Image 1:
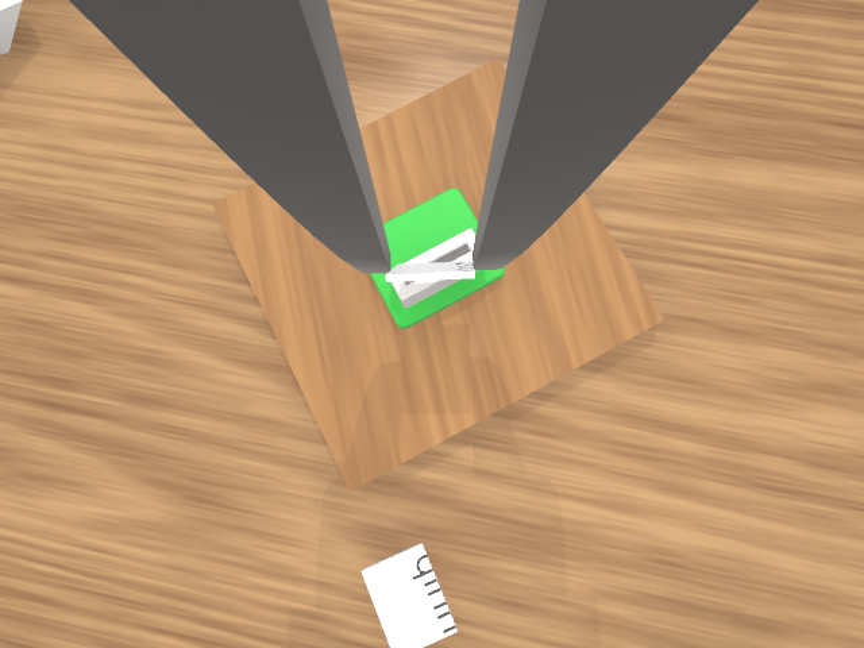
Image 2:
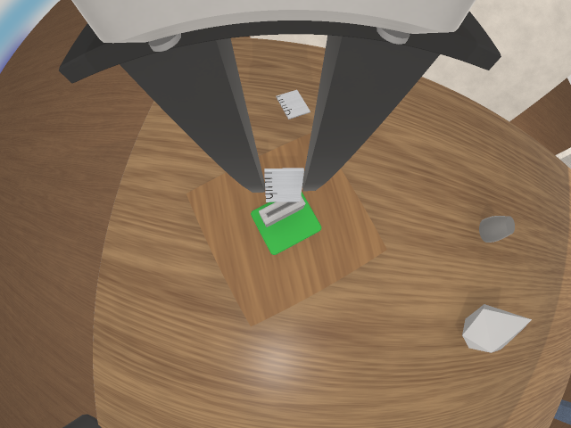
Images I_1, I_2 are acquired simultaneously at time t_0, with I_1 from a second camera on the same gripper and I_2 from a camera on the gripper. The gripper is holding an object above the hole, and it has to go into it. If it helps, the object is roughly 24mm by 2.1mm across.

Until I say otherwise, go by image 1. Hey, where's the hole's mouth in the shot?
(436, 263)

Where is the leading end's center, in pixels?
(434, 265)

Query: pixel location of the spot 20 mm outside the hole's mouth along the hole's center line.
(434, 244)

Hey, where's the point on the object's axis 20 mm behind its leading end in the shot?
(432, 272)

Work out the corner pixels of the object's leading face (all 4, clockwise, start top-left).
(398, 264), (471, 261), (471, 267), (398, 270)

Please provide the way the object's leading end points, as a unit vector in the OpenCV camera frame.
[0.04, -0.20, 0.98]

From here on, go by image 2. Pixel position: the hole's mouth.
(282, 207)

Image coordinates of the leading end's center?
(283, 200)

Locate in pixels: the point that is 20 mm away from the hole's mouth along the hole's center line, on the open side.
(282, 200)

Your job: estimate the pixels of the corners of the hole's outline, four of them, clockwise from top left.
(266, 213), (296, 198), (298, 201), (268, 216)

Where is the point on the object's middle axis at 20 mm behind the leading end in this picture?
(283, 182)

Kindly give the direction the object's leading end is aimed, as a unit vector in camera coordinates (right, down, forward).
[-0.03, 0.55, 0.84]

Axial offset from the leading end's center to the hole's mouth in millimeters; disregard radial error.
7.1 mm

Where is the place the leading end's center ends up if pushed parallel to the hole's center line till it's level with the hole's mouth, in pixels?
(282, 203)

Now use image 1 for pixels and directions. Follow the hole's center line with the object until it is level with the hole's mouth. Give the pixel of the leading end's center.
(435, 271)

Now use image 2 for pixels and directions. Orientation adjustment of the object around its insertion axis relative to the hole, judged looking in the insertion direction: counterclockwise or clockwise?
counterclockwise

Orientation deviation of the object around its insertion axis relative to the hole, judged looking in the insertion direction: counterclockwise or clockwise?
clockwise

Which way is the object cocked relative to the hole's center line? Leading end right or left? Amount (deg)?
0°

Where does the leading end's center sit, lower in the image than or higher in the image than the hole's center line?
higher

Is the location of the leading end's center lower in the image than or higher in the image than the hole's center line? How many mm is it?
higher, 2.9 mm

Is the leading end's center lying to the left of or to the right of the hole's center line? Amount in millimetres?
right, 0.4 mm

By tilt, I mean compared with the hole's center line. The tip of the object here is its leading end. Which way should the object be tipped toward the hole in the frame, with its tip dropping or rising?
rising
